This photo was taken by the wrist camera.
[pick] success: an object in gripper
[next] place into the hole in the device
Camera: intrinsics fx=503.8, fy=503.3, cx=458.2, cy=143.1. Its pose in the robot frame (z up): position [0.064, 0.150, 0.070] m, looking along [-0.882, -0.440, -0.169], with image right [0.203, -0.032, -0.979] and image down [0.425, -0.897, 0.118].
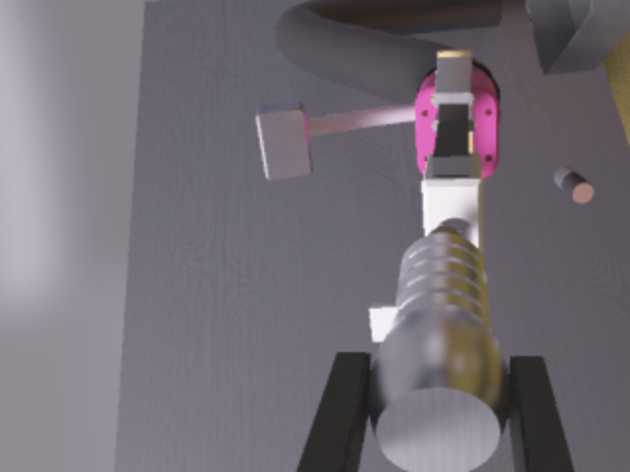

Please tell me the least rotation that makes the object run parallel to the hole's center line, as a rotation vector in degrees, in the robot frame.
[0, -1, 2]
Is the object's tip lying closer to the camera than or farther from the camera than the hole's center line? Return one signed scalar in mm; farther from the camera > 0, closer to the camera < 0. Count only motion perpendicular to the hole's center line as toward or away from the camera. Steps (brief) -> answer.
Leading end at (444, 241), hole at (454, 235)
Gap along the axis ≈ 13.5 mm
Pushed straight in, it lands at (445, 226)
Its miss has a component of 8.8 px closer to the camera
Scale that way ≈ 1.93 px/mm
Offset = 8.8 / 1.93 = 4.6 mm
Final answer: -4.6
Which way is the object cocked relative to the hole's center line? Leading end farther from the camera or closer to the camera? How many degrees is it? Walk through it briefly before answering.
If it were straight, the object would be seen about 31° from end-on
It's seen about 32° from end-on
Its rear end leans 32 - 31 = 1° farther from the camera, so its leading end points closer to the camera
Final answer: closer, 1°
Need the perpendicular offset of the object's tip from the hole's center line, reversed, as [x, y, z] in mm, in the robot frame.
[1.4, -4.9, -3.7]
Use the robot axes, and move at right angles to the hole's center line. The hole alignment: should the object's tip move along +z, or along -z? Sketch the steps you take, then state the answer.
Move right ≈ 4.4 mm, along [0.22, -0.09, -0.97]
Move farther from the camera ≈ 4.6 mm, along [0.09, -0.99, 0.11]
z: 4.4 × -0.97 + 4.6 × 0.11 = -3.8 mm
Final answer: -z
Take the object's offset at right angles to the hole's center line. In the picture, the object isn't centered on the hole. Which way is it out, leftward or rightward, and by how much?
Leftward, 4.4 mm
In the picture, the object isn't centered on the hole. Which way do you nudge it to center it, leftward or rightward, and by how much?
Rightward, 4.4 mm
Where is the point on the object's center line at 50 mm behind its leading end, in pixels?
(441, 321)
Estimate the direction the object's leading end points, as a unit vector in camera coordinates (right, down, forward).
[-0.01, -0.36, 0.93]
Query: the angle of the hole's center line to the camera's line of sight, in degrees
30°
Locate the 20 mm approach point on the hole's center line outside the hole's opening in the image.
(453, 259)
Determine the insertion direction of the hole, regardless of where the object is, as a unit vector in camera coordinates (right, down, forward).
[0.01, -0.34, 0.94]
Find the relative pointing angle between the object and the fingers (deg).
0°
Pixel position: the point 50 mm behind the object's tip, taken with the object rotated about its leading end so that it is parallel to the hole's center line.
(438, 318)
